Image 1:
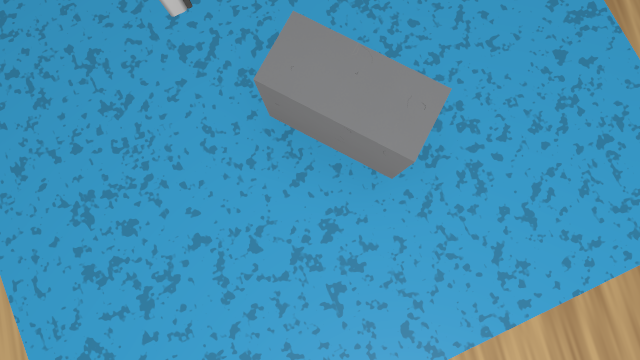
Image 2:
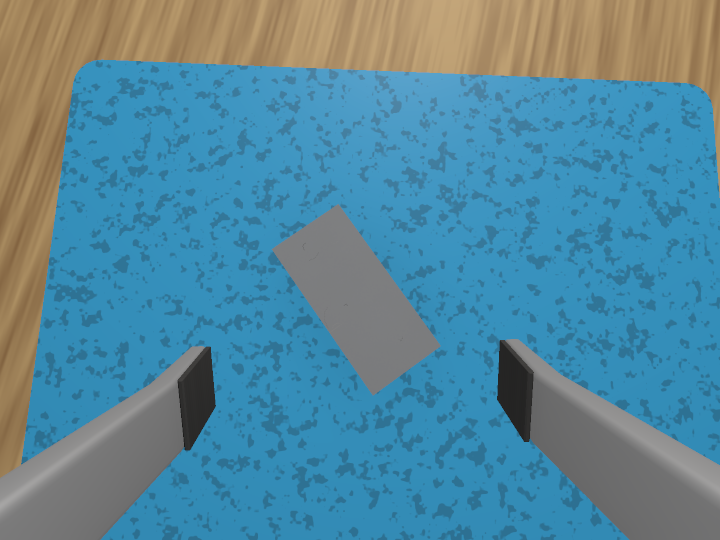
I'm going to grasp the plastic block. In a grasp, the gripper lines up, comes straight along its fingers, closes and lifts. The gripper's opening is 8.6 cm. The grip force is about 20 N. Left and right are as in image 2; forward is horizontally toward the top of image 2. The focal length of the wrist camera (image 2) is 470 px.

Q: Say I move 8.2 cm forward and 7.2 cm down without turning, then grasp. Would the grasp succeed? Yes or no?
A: No

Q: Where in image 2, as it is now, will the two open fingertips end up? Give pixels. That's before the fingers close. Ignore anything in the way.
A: (267, 189) and (446, 186)

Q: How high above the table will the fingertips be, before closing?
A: 3.7 cm
